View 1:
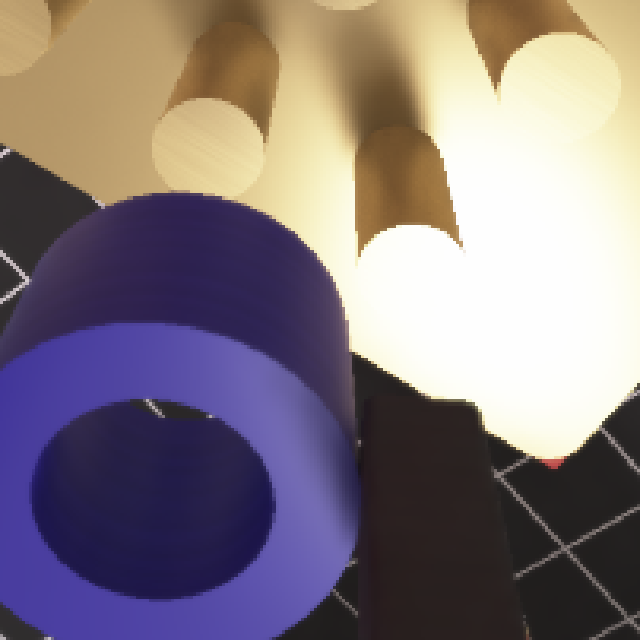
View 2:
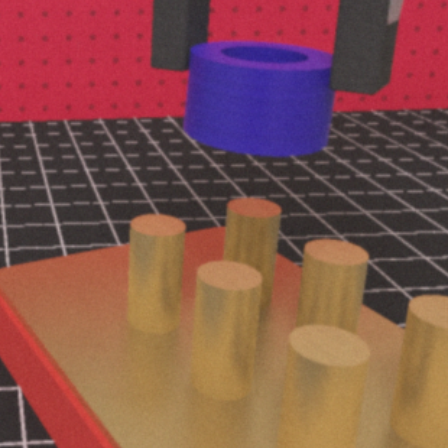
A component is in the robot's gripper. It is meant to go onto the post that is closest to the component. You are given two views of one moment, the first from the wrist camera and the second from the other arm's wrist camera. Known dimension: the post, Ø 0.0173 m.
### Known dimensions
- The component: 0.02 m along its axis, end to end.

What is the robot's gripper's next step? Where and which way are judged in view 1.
Tilt the component's back end 2 degrees left, pivoting on its leading end. Shift the component 3.5 mm left. Then guide it straight on.
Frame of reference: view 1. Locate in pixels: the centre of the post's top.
(208, 150)
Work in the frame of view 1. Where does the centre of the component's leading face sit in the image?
(184, 339)
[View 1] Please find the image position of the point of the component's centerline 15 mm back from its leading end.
(162, 451)
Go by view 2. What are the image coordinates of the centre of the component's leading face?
(253, 134)
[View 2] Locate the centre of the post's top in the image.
(229, 274)
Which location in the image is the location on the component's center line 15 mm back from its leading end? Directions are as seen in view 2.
(261, 76)
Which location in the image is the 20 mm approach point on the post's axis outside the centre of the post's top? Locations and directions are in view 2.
(234, 207)
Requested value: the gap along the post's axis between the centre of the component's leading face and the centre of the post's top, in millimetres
41.2
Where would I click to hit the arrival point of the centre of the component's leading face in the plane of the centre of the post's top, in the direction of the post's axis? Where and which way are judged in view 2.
(240, 279)
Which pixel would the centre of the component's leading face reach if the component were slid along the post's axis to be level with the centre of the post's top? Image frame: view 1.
(230, 155)
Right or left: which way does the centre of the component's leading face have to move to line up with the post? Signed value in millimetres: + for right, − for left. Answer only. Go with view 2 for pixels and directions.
-3.0
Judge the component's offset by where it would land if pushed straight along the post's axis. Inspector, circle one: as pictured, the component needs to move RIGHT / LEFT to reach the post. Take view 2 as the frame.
Left
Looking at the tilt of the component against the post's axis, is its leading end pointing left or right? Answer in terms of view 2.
Left
